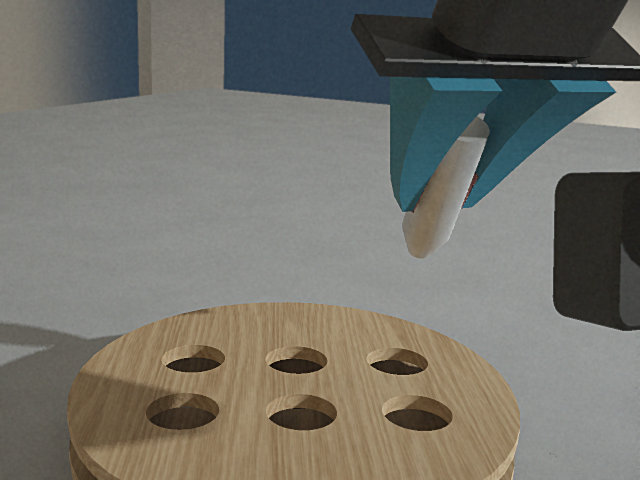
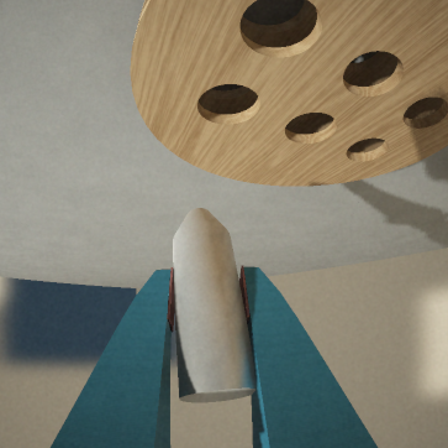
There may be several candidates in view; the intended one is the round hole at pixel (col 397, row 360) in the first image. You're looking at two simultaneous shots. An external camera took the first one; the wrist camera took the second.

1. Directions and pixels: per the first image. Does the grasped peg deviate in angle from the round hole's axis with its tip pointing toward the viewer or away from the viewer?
away

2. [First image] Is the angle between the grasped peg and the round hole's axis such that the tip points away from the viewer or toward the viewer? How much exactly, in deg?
25° away

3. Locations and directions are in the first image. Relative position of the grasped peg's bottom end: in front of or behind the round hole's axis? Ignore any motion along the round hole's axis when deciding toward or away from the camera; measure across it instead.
behind
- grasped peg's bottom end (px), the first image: [418, 250]
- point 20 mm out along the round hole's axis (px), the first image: [401, 314]
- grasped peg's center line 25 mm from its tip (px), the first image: [435, 203]
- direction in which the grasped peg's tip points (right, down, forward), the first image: [-0.16, 0.72, 0.68]
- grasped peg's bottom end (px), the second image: [199, 217]
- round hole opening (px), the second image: [228, 105]
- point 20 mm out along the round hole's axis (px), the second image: [232, 148]
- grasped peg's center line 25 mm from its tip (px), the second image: [205, 275]
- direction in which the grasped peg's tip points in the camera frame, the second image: [-0.09, -0.77, 0.63]
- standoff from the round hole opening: 41.4 mm
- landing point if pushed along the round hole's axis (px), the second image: [197, 124]
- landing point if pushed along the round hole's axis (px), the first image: [410, 345]

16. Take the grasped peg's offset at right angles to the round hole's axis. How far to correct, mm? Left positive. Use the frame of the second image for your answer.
-13.1 mm

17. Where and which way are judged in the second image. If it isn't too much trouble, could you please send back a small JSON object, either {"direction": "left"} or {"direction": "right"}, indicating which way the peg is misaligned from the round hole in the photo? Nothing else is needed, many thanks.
{"direction": "left"}

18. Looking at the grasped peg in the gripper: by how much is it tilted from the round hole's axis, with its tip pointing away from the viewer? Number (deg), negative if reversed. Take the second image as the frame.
+27

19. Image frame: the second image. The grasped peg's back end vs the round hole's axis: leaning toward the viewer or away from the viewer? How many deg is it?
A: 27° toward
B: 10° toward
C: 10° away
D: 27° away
A
